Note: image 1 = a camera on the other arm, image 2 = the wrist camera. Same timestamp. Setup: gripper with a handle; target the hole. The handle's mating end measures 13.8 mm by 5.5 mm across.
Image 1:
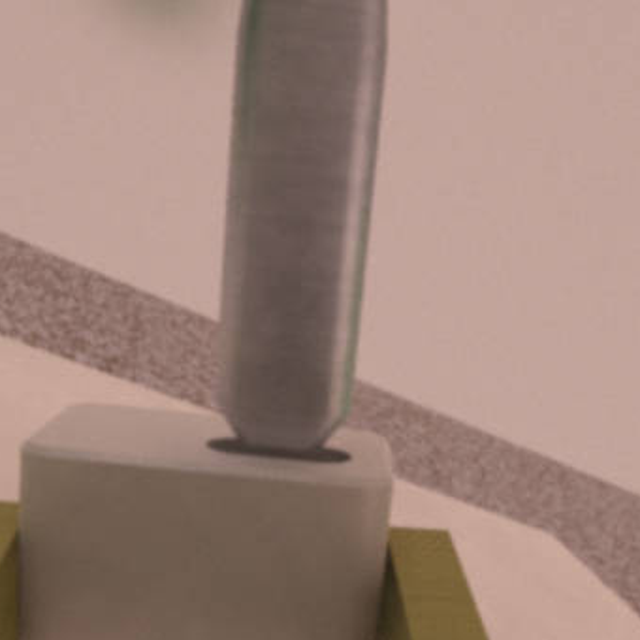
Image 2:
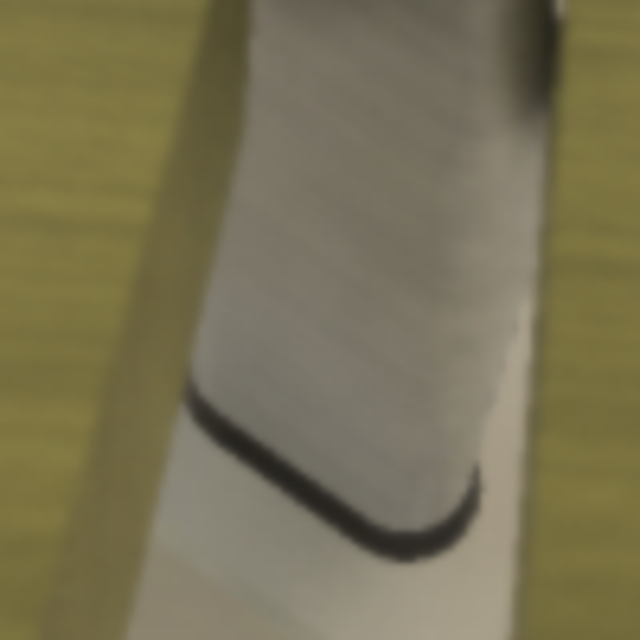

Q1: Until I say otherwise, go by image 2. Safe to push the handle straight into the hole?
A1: Yes. It's lined up and straight, so guide it straight in.
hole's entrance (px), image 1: (279, 450)
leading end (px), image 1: (279, 444)
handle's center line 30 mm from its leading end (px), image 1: (305, 133)
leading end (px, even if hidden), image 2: (326, 439)
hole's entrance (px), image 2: (332, 434)
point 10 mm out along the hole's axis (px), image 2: (344, 369)
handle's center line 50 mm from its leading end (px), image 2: (400, 14)
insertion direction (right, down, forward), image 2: [-0.19, 0.46, 0.87]
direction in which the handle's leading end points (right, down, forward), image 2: [-0.19, 0.46, 0.87]
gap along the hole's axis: 1 mm
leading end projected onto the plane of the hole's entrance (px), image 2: (325, 444)
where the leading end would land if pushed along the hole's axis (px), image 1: (279, 451)
